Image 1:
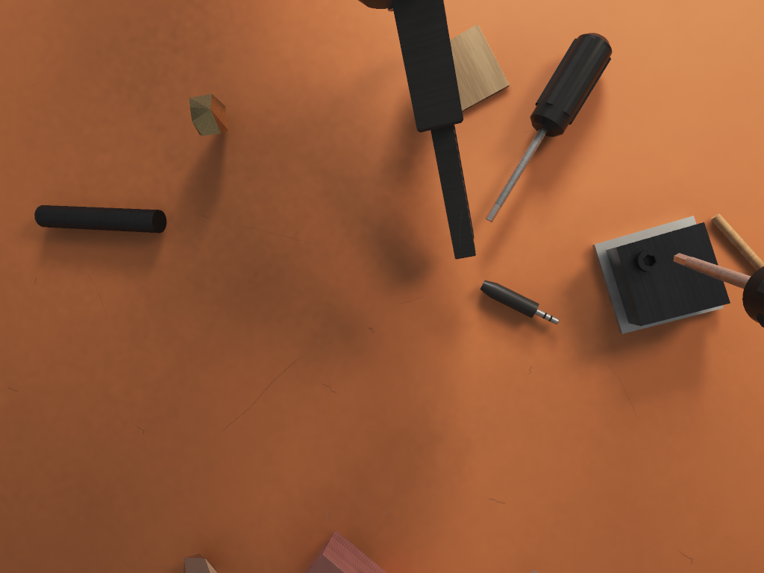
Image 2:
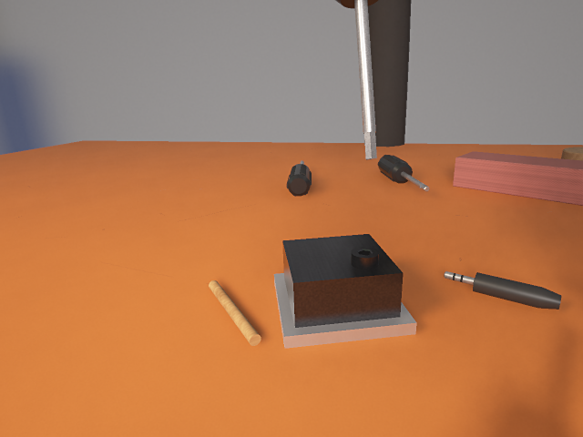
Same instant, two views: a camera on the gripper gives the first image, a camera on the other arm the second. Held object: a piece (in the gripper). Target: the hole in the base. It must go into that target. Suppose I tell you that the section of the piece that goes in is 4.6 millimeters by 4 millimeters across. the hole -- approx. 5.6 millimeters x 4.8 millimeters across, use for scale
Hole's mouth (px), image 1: (650, 260)
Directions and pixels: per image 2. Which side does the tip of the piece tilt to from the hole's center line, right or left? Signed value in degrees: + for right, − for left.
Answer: 5.5
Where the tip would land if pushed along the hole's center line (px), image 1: (647, 262)
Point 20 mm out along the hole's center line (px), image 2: (366, 205)
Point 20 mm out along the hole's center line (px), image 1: (665, 258)
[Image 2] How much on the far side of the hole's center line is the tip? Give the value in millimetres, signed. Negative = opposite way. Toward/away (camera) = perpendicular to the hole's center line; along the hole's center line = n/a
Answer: 1
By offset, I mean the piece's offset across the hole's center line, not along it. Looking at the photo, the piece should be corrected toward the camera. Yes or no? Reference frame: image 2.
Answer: Yes
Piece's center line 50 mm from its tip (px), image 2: (362, 22)
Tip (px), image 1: (678, 258)
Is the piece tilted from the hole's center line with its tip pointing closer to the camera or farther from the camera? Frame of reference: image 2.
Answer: Closer
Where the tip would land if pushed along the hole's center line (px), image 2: (368, 251)
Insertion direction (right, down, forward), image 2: [0.04, 0.95, 0.32]
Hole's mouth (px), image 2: (365, 252)
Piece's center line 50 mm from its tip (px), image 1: (755, 285)
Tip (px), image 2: (371, 159)
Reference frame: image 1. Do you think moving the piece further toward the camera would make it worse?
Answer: Yes
